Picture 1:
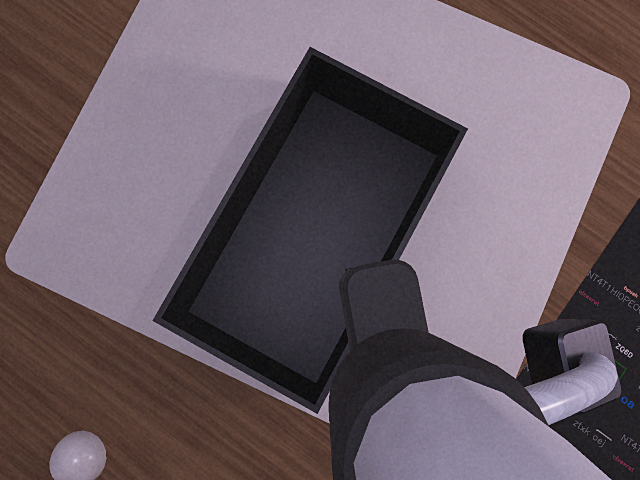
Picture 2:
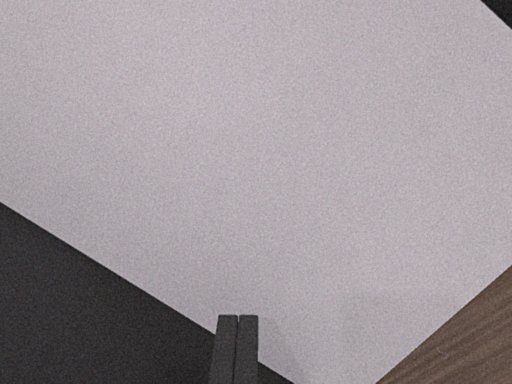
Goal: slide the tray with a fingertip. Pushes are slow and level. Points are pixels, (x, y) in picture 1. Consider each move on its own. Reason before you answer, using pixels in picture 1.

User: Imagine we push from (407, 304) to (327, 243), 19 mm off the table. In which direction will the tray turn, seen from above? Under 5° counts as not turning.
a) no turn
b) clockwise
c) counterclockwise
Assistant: Center of mass: (314, 229)
Looking along the push, its line passes 2 mm left of the center of mass.
That leaves almost no lever to turn it.
Answer: a

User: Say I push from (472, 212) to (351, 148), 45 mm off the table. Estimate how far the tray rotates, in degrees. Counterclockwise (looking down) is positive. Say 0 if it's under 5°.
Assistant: Center of mass: (314, 229)
Looking along the push, its line passes 59 mm right of the center of mass.
Pushing on the right turns it counterclockwise.
Answer: 27

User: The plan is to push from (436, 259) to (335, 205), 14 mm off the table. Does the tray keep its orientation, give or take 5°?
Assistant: Center of mass: (314, 229)
Looking along the push, its line passes 25 mm right of the center of mass.
Pushing on the right turns it counterclockwise.
Answer: No.
